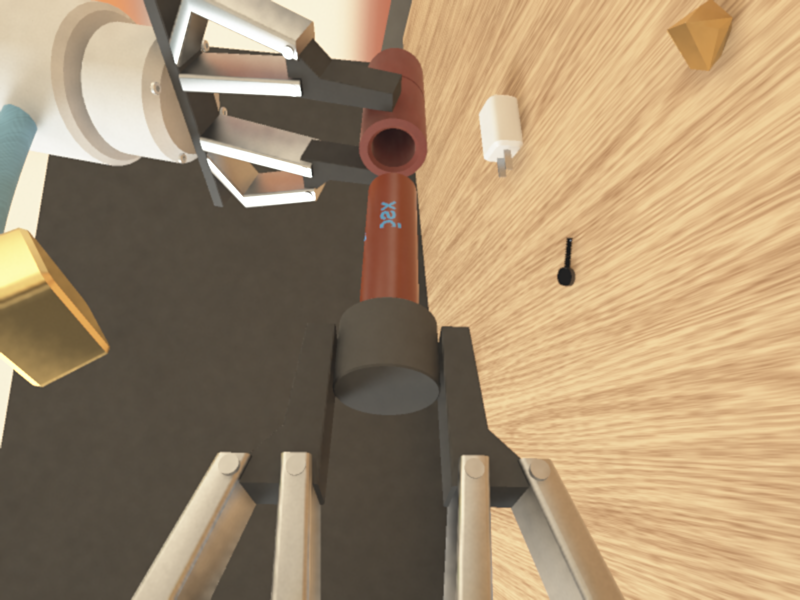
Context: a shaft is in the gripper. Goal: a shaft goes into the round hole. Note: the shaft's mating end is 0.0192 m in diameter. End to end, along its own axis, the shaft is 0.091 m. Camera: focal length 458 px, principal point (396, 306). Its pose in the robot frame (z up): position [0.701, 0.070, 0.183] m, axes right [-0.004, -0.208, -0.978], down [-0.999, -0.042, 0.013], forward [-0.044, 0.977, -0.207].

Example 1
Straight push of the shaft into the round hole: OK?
Yes. It's lined up and straight, so slide it straight in.
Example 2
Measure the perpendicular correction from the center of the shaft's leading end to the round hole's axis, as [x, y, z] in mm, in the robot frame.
[0.0, 0.0, 0.0]
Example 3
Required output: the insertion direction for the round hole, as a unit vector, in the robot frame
[0.76, 0.63, -0.15]
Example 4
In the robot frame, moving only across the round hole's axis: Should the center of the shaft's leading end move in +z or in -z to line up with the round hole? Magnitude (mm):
0.0 mm
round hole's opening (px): (393, 150)
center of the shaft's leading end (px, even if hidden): (392, 189)
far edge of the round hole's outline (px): (393, 169)
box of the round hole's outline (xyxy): [371, 130, 415, 169]
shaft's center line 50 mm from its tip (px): (389, 283)
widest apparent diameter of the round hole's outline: 44 px
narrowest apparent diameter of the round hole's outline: 39 px
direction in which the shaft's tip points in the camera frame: [0.01, -0.79, 0.61]
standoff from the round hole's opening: 27.2 mm
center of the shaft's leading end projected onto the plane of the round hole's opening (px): (393, 150)
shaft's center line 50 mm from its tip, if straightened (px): (390, 283)
